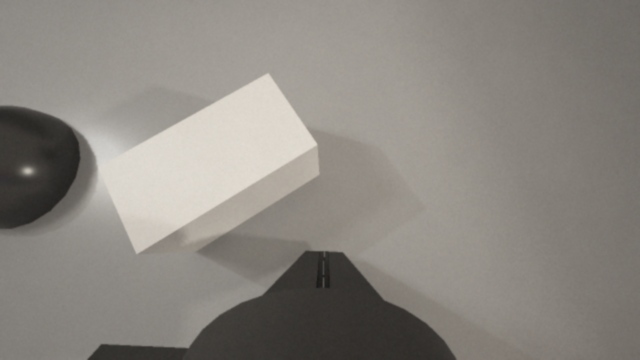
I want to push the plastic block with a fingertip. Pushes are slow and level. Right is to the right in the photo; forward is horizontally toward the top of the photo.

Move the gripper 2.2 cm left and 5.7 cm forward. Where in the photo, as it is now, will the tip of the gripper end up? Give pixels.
(284, 152)

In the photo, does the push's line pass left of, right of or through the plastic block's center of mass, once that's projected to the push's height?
Right of it

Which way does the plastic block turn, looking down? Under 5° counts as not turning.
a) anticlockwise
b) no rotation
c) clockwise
a
